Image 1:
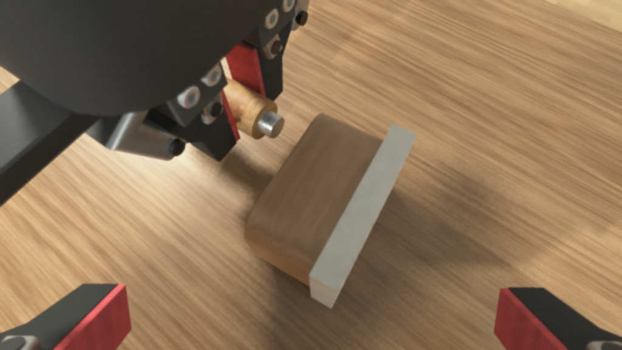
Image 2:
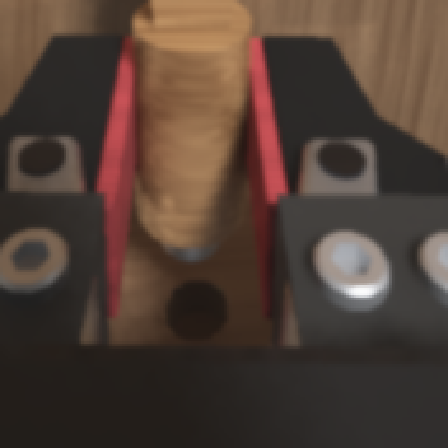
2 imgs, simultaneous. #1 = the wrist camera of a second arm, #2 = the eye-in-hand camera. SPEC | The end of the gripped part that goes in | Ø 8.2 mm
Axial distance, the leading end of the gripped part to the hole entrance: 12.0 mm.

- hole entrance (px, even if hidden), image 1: (308,143)
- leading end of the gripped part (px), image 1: (277,128)
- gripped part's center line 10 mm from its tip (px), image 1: (254,114)
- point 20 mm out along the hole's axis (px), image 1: (257,119)
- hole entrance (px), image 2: (196,309)
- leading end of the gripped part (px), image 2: (191,236)
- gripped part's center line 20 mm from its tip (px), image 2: (191,103)
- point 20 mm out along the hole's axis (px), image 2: (186,184)
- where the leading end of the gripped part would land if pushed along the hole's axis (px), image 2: (197,309)
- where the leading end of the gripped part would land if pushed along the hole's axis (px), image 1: (308,143)

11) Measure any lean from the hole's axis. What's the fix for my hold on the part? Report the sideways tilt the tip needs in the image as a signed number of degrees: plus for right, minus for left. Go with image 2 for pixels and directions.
4°

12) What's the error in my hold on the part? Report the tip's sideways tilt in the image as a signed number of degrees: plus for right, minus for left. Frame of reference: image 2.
-4°

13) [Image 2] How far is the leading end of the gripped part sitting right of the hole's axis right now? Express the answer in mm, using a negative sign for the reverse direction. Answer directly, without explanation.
+0.1

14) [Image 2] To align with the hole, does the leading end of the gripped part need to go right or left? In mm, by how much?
0.1 mm left
